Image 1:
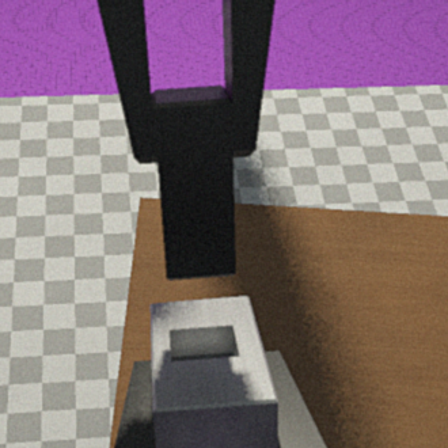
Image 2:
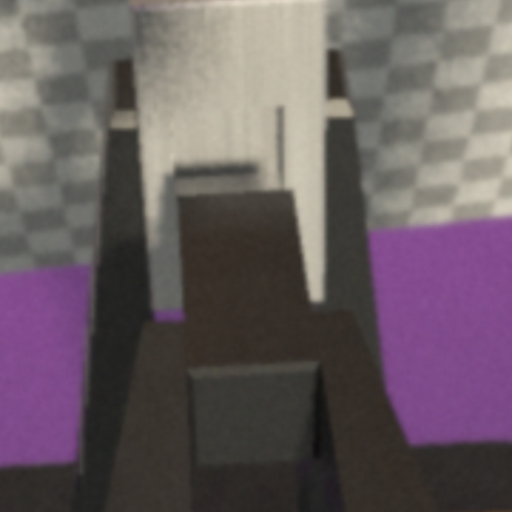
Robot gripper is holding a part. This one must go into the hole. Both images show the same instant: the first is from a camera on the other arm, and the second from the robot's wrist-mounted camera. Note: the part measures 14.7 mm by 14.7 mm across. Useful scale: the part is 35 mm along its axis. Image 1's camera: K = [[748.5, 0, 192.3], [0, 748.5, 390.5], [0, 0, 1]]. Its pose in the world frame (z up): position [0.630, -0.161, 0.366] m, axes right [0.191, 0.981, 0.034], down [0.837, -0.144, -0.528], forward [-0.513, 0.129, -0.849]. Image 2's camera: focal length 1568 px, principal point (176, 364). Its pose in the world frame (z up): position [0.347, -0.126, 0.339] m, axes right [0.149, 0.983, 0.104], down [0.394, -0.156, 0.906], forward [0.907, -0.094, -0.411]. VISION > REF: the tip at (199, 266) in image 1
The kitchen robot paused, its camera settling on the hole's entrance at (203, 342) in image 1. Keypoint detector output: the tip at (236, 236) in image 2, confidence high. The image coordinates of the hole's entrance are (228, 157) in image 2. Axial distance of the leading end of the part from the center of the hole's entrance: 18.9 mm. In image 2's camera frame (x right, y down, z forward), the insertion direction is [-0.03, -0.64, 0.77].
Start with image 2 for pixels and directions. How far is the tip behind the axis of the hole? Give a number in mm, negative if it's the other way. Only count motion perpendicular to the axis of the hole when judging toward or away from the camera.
0.0

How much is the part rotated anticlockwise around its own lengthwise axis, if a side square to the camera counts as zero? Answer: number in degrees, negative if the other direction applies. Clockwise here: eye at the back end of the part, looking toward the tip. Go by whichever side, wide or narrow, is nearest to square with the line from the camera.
-3.1
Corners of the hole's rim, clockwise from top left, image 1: (168, 329), (232, 324), (240, 356), (171, 361)
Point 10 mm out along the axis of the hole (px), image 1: (201, 303)
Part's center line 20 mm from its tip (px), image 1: (194, 174)
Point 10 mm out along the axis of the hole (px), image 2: (232, 198)
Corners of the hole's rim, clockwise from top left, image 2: (169, 112), (283, 105), (284, 200), (175, 207)
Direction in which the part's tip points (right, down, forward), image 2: [-0.03, -0.64, 0.77]
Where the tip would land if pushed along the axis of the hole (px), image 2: (228, 157)
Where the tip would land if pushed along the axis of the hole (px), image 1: (203, 342)
